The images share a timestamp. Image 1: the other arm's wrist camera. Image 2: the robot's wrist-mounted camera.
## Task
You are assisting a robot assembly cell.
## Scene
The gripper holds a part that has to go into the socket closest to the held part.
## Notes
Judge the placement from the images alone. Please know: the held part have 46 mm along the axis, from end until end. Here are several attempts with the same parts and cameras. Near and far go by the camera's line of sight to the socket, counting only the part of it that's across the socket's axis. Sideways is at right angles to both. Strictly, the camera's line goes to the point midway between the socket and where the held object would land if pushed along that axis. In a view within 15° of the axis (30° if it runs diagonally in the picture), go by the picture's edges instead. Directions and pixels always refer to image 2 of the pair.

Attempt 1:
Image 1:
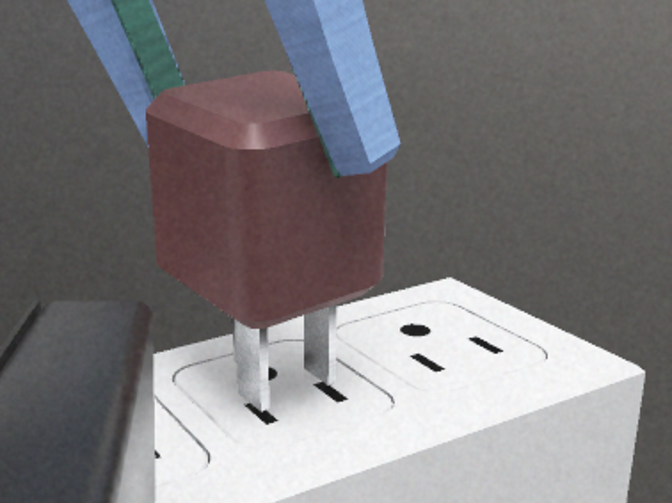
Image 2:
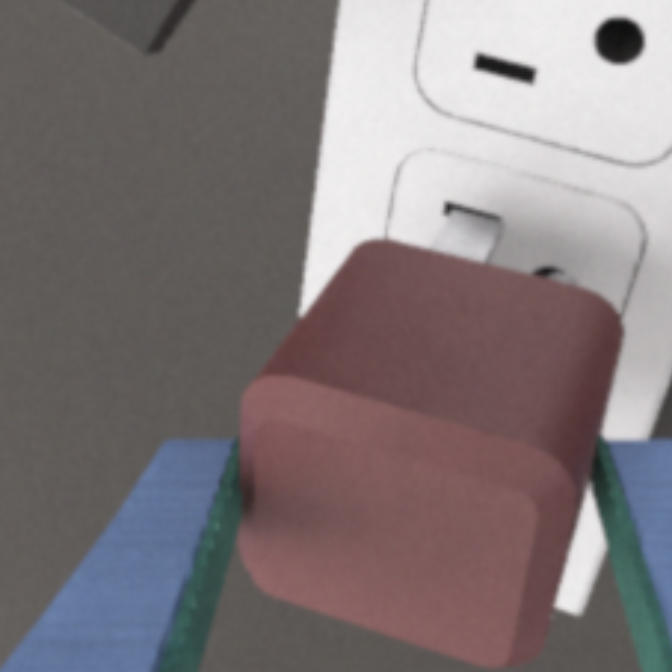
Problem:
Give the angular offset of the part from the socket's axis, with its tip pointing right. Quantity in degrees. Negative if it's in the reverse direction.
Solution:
3
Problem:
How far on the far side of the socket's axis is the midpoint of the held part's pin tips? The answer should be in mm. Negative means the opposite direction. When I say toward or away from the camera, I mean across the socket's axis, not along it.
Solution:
-1.2
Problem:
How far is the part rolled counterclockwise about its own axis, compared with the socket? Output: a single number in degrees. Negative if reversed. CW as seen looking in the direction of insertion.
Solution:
4
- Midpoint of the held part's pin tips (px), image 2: (514, 276)
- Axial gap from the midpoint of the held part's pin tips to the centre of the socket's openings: 1.8 mm

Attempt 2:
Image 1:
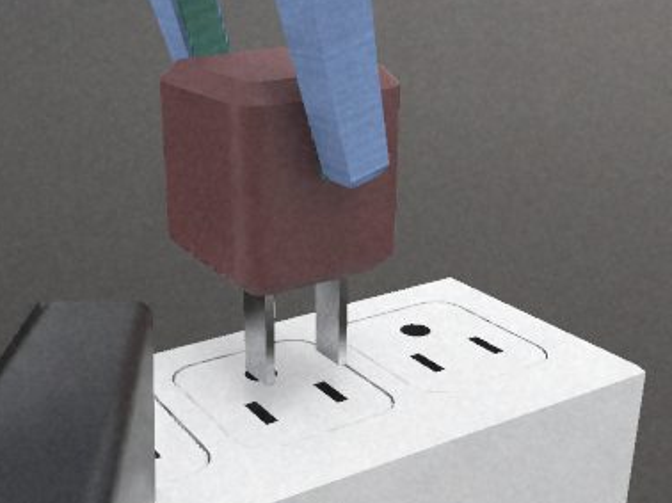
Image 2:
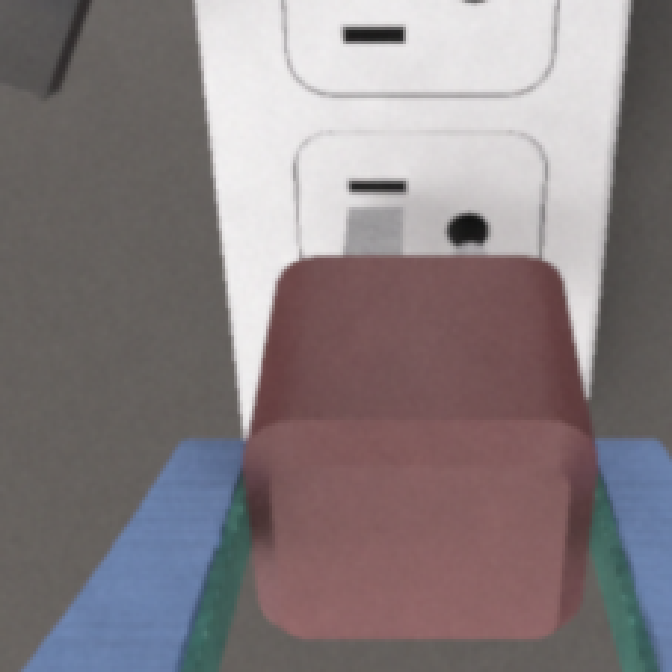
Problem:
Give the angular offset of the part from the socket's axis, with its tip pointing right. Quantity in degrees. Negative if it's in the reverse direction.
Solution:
0
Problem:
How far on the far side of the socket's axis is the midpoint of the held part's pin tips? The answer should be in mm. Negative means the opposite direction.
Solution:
0.0
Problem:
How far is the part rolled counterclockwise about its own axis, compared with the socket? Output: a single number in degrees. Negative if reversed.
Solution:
0
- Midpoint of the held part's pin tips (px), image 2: (420, 257)
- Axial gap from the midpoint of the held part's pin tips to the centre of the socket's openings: 5.9 mm

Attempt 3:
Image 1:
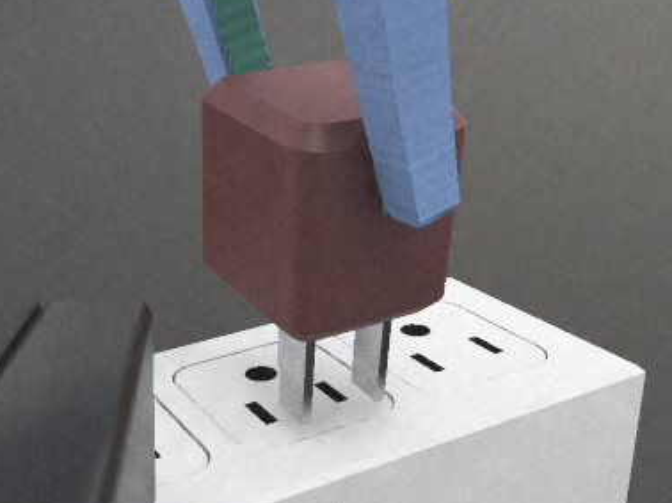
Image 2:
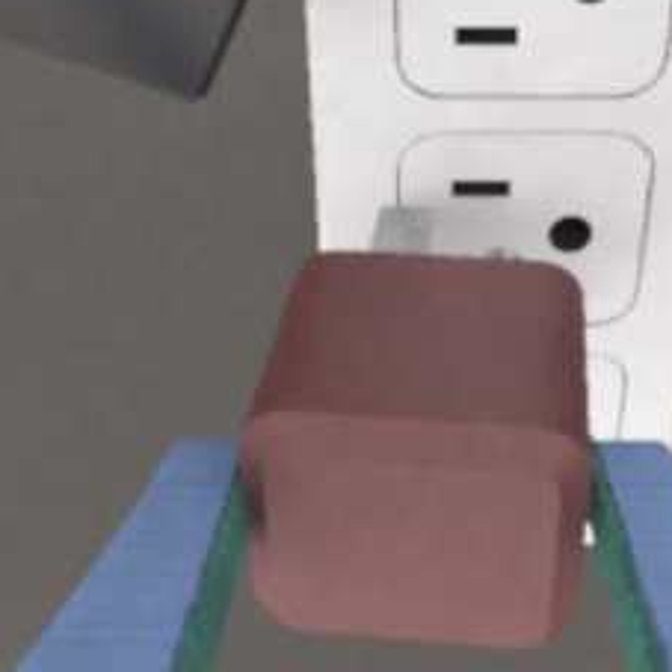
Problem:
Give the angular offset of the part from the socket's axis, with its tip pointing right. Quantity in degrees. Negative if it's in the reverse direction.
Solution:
6
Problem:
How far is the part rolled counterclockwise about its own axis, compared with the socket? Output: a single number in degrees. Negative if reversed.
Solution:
0
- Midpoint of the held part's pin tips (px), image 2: (451, 258)
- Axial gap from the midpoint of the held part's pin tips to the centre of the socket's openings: 4.3 mm

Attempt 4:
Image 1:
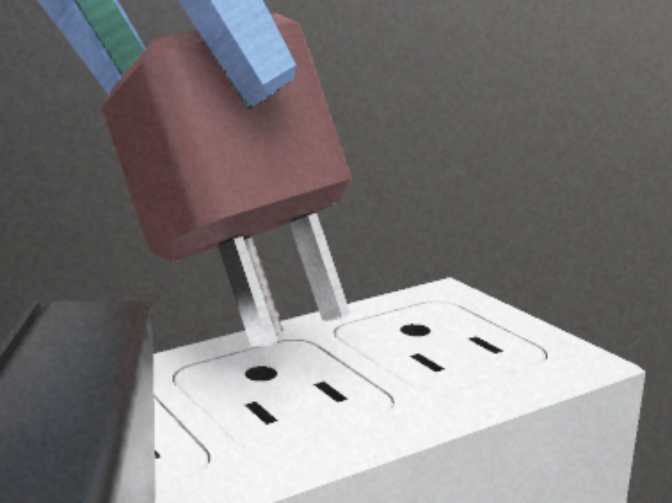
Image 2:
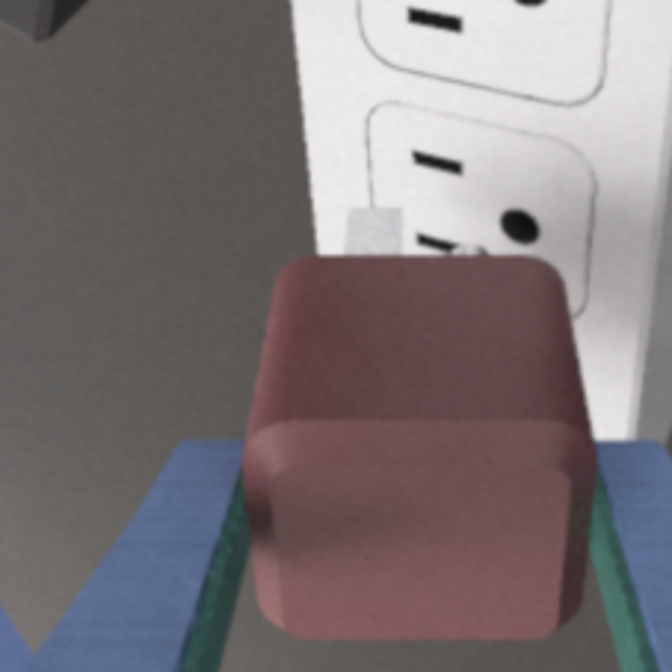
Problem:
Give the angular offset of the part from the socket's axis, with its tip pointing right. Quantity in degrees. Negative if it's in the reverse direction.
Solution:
-20
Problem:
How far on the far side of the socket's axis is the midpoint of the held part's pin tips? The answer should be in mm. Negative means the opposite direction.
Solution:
1.2
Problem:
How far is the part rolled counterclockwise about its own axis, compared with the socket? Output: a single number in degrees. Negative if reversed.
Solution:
0
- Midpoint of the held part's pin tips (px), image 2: (420, 257)
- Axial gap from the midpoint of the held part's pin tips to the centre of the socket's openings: 10.5 mm

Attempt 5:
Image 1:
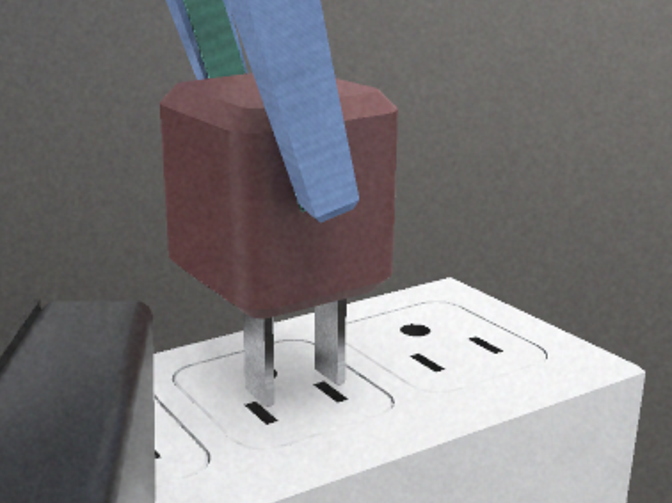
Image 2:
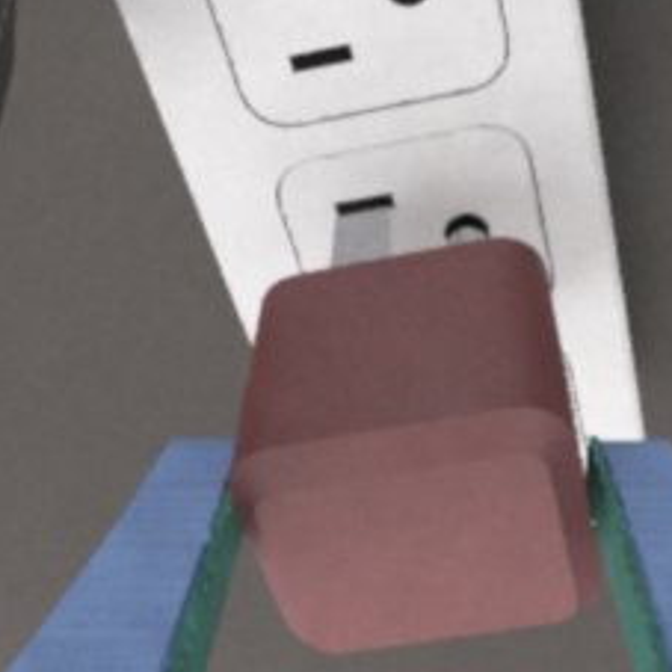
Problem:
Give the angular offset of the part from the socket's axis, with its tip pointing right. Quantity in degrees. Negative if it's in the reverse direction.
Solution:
0
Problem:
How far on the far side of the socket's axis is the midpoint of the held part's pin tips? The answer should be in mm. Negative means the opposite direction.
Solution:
-0.2
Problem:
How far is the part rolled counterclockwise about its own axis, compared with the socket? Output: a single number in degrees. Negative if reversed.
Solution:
0
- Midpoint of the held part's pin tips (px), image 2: (418, 252)
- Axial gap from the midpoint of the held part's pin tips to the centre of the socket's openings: 2.5 mm

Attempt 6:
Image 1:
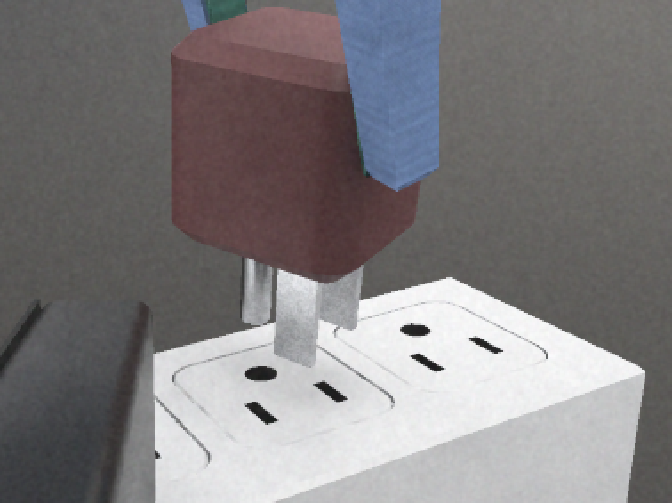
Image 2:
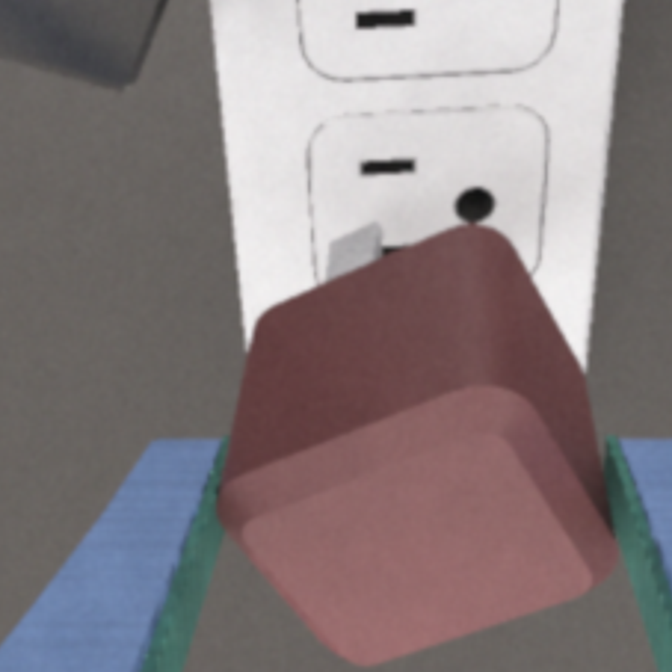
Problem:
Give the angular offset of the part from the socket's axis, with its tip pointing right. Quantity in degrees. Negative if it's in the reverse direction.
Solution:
7
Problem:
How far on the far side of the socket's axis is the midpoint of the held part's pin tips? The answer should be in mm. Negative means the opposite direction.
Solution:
-0.6
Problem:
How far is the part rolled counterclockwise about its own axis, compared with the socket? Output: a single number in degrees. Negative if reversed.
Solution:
27
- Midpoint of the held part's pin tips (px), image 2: (420, 257)
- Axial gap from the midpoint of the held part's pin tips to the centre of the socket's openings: 11.2 mm
